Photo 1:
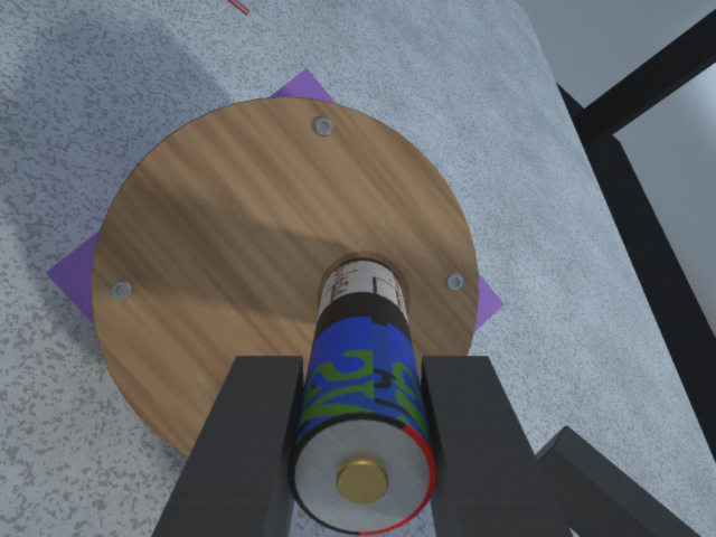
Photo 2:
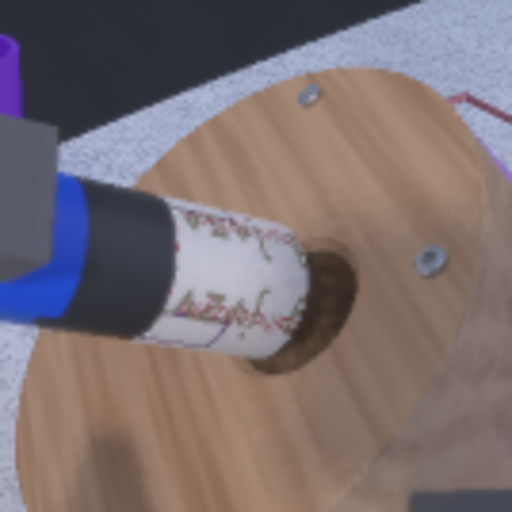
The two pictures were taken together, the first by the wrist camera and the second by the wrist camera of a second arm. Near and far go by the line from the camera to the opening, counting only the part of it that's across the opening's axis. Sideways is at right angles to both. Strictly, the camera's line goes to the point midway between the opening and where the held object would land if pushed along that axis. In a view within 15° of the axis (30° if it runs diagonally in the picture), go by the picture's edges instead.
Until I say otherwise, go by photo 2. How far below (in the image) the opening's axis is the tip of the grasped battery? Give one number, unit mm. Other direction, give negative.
0.9

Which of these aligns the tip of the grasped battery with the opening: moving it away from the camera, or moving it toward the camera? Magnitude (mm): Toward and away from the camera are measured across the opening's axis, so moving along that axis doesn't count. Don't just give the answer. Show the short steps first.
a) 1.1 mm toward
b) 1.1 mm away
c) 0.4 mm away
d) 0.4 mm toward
Tip at [264, 290], opening at [290, 305]
Gap along the axis ≈ 5.0 mm
Pushed straight in, it lands at [283, 307]
Its miss has a component of 4.4 px away from the camera
Scale that way ≈ 4.0 px/mm
Offset = 4.4 / 4.0 = 1.1 mm
Answer: a

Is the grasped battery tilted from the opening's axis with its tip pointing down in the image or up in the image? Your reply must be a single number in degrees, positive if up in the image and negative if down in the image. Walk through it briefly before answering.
Tip at [264, 290]
30 mm back along its center line: [93, 258]
If it were straight, that would be at [130, 177]
The difference has a component of 85.2 px down in the image
At about 7.3 px/mm, that's 85.2 / 7.3 = 11.7 mm
Its back end leans asin(11.7 / 30) = 23° that way, so its tip points up in the image
Answer: 23

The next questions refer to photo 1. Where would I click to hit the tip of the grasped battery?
[362, 298]

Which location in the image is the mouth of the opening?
[364, 298]

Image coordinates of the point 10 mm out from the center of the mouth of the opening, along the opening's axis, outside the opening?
[371, 298]

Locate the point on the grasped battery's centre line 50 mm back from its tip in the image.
[362, 401]

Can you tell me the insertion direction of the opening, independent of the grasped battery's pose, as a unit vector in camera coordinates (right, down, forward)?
[-0.17, 0.04, 0.98]

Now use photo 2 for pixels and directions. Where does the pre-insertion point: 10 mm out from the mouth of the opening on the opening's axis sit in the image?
[251, 271]

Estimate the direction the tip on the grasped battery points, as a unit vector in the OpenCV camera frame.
[0.82, 0.12, 0.56]

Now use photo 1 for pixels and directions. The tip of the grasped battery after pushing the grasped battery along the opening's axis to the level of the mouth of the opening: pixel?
[359, 298]

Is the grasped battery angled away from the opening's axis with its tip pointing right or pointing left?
right

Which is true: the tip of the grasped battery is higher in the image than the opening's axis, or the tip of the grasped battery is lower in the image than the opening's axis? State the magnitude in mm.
lower, 0.1 mm

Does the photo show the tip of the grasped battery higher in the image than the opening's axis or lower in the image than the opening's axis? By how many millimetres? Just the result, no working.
lower, 0.1 mm
